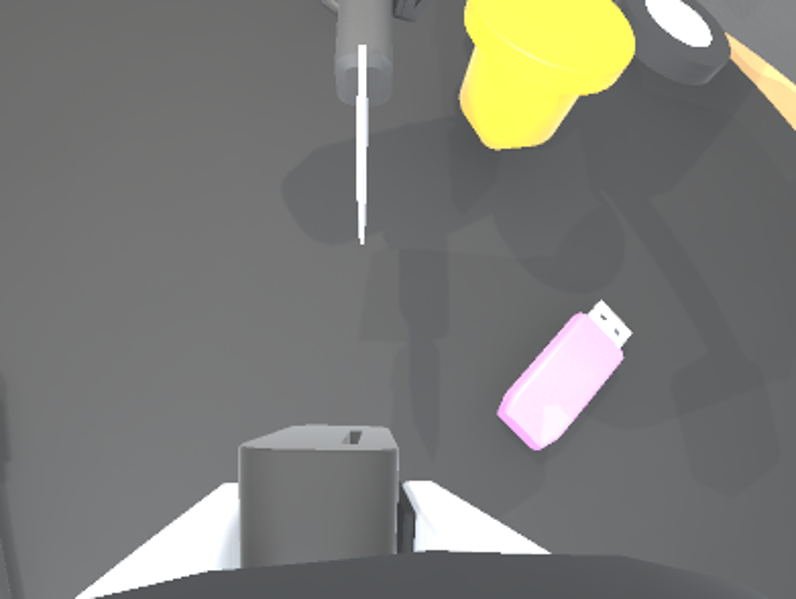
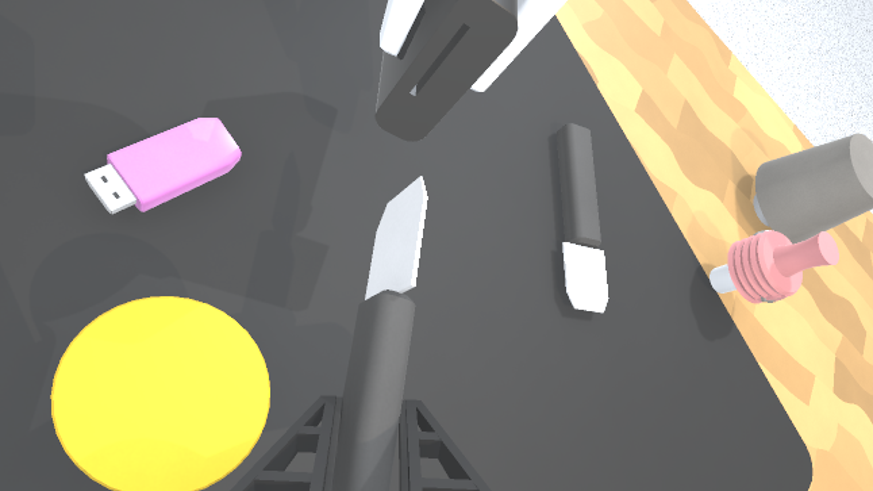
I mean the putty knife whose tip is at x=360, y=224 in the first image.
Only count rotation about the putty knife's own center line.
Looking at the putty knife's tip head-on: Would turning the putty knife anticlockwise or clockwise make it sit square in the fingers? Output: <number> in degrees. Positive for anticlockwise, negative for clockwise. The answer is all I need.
-27

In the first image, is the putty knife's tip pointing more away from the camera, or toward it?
Toward

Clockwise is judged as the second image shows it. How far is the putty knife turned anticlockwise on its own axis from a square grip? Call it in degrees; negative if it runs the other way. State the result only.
-27

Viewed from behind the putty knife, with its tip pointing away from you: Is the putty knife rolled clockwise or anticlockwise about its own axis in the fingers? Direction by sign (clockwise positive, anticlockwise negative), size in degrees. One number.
27
